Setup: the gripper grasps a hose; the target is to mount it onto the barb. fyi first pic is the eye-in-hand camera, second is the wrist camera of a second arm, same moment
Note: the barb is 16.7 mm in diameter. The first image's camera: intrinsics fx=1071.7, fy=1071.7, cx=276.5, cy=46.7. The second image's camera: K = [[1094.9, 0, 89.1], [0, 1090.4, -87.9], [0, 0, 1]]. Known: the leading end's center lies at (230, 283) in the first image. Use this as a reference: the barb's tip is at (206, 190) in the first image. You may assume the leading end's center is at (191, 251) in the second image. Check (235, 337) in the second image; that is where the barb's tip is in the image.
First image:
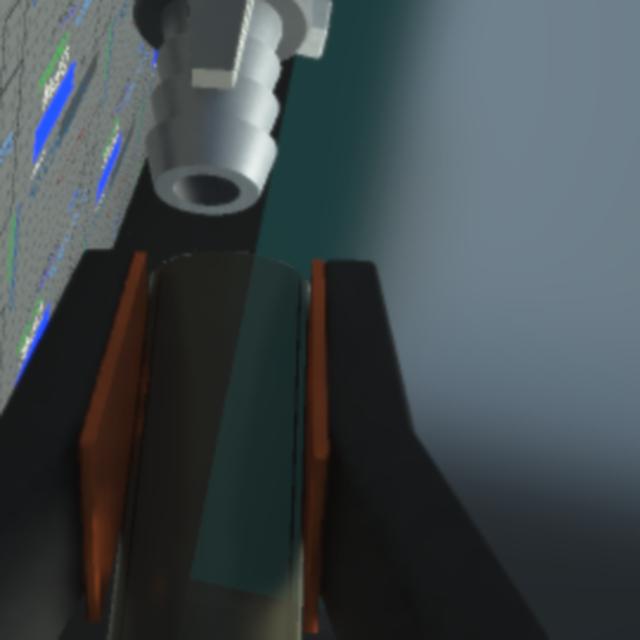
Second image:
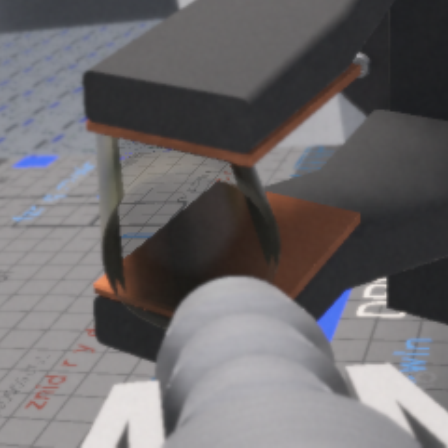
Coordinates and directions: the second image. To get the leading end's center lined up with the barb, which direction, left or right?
Right
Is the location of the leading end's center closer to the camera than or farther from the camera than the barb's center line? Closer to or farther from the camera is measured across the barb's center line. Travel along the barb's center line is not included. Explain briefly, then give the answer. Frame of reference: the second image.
The second image: leading end at (191, 251), barb at (235, 337)
The first image: leading end at (230, 283), barb at (206, 190)
Let g be the gap along the axis, d the offset away from the second image's camera, and s the offset to the right in the second image
s ≈ -2.3 mm
In the second image it looks 9.3 mm out along the axis: 0.55 g - 0.84 d - 0.02 s = 9.3
In the first image it looks 10.8 mm out along the axis: 0.89 g - 0.05 d - 0.45 s = 10.8
Solving: g = 10.7 mm, d = -4.0 mm
So: Closer
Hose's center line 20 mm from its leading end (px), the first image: (217, 456)
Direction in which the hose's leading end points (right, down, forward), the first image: [0.04, -0.82, 0.57]
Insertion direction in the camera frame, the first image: [0.04, -0.82, 0.57]
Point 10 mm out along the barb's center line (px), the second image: (221, 283)
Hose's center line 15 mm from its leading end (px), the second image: (178, 189)
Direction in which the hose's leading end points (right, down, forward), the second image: [0.01, 0.19, -0.98]
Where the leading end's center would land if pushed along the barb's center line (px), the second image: (203, 306)
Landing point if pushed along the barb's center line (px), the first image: (236, 203)
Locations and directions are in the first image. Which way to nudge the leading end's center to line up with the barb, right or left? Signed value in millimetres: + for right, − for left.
-3.7
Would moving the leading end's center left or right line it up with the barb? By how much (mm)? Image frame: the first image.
3.7 mm left
